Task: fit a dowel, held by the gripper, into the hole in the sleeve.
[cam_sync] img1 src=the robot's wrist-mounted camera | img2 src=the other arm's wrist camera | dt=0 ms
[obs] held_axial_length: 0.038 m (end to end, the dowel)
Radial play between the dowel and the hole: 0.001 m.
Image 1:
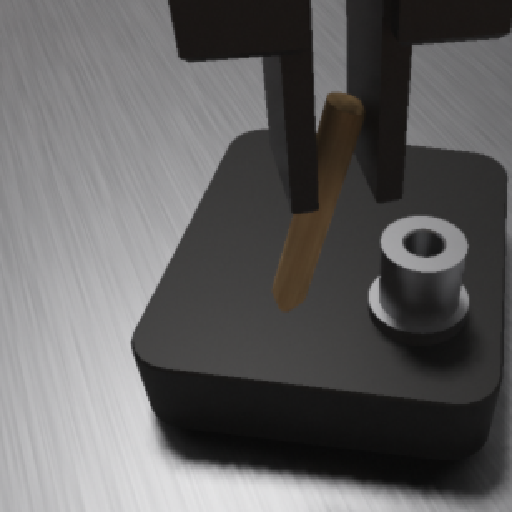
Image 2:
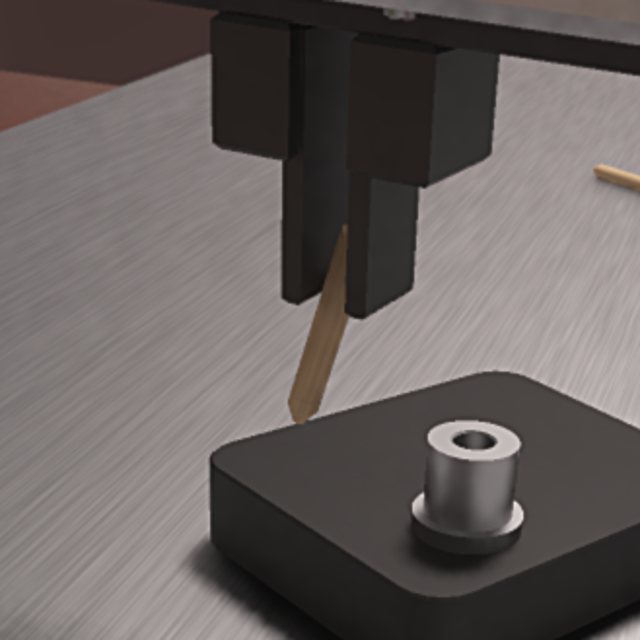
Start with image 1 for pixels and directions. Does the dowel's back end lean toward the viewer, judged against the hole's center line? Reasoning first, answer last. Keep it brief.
If it were straight, the dowel would be seen about 46° from end-on
It's seen about 49° from end-on
Its back end leans 49 - 46 = 3° away from the viewer, so its leading end points toward the viewer
=> no

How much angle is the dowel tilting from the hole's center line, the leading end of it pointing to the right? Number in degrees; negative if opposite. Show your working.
Leading end at (284, 308)
30 mm back along its center line: (331, 154)
If it were straight, that would be at (269, 152)
The difference has a component of 60.5 px to the right
At about 7.21 px/mm, that's 60.5 / 7.21 = 8.4 mm
Its back end leans asin(8.4 / 30) = 16° that way, so its leading end points to the left
=> -16

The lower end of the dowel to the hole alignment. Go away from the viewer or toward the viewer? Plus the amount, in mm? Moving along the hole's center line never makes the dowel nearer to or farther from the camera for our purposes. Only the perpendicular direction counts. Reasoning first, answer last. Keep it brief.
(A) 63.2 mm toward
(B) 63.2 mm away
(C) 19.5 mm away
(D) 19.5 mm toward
Image 1: leading end at (284, 308), hole at (424, 242)
Image 2: leading end at (298, 421), hole at (474, 440)
Let g be the gap along the axis, d the offset away from image 1's camera, and s the offset to the right in image 1
s ≈ -24.9 mm
In image 1 it looks -13.1 mm out along the axis: 0.78 g + 0.62 d + 0.07 s = -13.1
In image 2 it looks -31.6 mm across the axis (right is positive): 0.6 d + 0.8 s = -31.6
Solving: g = 0.9 mm, d = -19.5 mm
=> C
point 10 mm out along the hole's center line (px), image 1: (428, 199)
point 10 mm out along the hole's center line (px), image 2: (478, 388)
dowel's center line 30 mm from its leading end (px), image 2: (345, 275)
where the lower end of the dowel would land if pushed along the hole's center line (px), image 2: (297, 426)
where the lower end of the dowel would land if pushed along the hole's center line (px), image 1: (284, 312)

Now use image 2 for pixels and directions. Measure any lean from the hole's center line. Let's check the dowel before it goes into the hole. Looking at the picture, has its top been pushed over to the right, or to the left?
Right

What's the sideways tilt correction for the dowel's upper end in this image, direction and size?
Left, 15°
